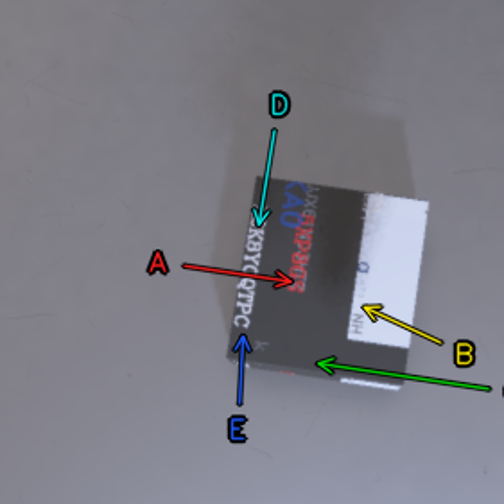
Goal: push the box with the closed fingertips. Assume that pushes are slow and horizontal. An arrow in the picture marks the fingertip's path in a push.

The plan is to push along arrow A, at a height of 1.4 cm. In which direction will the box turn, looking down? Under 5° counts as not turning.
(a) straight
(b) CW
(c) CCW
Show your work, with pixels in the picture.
The push goes from (184, 265) to (290, 281).
In the picture, it goes mostly right.
The center of mass is at (328, 285).
The push's line passes through the center of mass.
Pushing right, through the center of mass, slides it with almost no turn.
Answer: a
